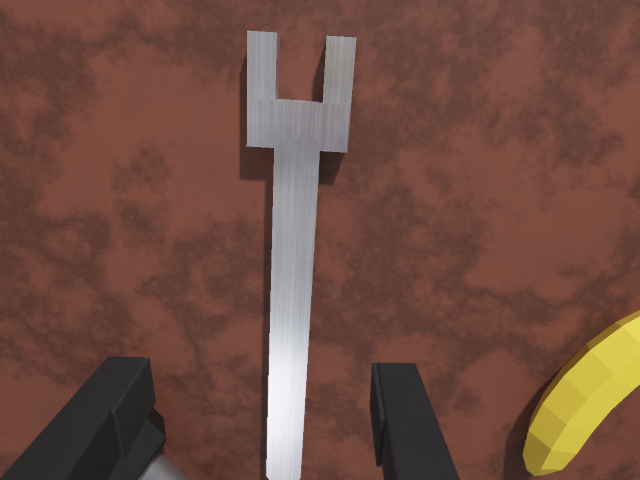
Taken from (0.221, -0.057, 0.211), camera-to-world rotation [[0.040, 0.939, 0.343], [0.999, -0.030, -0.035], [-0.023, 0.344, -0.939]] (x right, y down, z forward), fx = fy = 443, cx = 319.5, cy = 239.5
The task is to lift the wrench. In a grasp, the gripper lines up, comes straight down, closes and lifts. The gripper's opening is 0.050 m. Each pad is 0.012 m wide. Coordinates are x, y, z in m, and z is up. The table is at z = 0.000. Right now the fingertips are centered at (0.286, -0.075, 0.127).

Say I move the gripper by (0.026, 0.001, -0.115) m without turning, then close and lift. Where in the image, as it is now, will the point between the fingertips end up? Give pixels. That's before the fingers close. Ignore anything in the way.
(301, 275)

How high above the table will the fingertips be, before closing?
0.012 m

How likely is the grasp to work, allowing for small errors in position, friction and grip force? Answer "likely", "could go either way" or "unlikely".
could go either way
